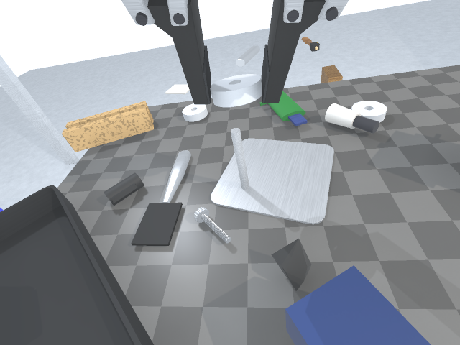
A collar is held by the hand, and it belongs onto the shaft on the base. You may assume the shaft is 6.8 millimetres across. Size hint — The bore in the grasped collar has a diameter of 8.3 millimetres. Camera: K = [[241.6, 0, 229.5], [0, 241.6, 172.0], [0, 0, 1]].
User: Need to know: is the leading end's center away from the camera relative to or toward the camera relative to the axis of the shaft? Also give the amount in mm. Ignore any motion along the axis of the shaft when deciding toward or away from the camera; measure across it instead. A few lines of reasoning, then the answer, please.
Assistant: Leading end at (237,97), shaft at (235,130)
Gap along the axis ≈ 22.4 mm
Pushed straight on, it lands at (242,127)
Its miss has a component of 2.2 px away from the camera
Scale that way ≈ 0.76 px/mm
Offset = 2.2 / 0.76 = 2.9 mm
Answer: Away, 2.9 mm
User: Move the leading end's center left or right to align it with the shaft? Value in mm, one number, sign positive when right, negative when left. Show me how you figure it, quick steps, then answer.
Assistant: Leading end at (237,97), shaft at (235,130)
Gap along the axis ≈ 22.4 mm
Pushed straight on, it lands at (242,127)
Its miss has a component of 7.6 px right
Scale that way ≈ 1.42 px/mm
Offset = 7.6 / 1.42 = 5.4 mm
Answer: -5.4
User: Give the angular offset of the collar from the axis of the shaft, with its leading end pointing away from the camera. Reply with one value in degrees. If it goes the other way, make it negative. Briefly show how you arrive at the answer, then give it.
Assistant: If it were straight, the collar would be seen about 65° from end-on
It's seen about 72° from end-on
Its top leans 72 - 65 = 7° away from the camera, so its leading end points toward the camera
Answer: -7
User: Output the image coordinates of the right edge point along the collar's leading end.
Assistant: (262,92)
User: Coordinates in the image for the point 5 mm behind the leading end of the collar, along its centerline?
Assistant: (236,89)
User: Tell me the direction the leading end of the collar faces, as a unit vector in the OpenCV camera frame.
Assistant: [0.20, 0.80, 0.57]
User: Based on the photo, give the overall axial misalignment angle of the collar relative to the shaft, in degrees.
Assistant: 7°
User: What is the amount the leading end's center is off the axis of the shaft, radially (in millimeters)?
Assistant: 6.1 mm
